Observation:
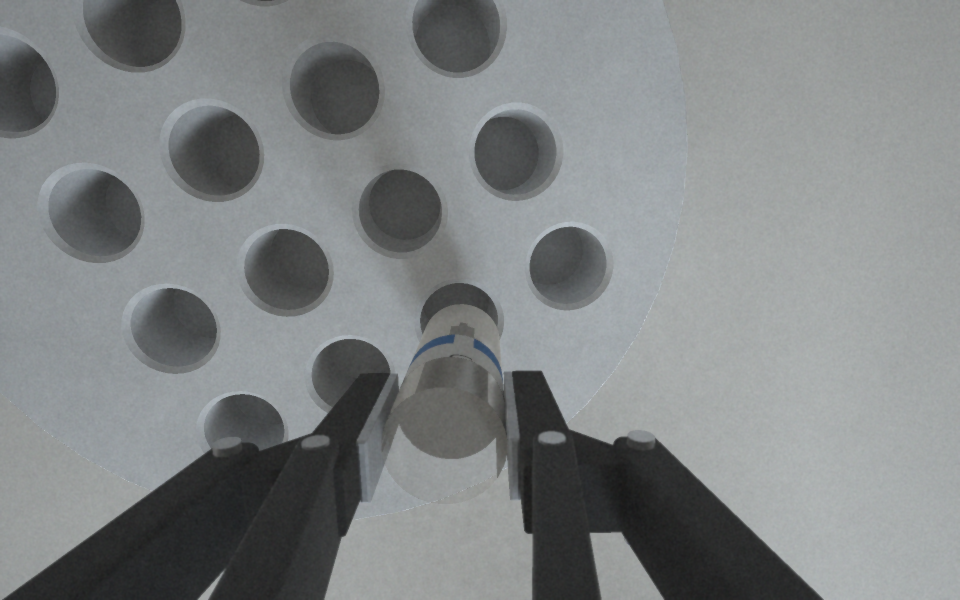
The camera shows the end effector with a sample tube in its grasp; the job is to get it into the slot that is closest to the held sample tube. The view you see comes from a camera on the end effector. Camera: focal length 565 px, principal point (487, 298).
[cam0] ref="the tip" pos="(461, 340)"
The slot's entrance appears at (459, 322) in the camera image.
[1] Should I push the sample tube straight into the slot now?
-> No. Swing the sample tube's tail end 5 degrees right and 3 degrees to the far side, pivoting on its tip. Shift the sample tube 3 mm to the near side. Then slide it straight in.
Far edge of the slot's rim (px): (465, 359)
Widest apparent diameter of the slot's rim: 79 px
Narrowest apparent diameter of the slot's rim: 75 px
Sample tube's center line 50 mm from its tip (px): (452, 394)
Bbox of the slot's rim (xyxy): [420, 284, 498, 359]
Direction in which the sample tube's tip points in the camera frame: [0.00, -0.20, 0.98]
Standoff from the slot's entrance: 13 mm
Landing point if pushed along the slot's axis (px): (459, 329)
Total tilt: 6 degrees
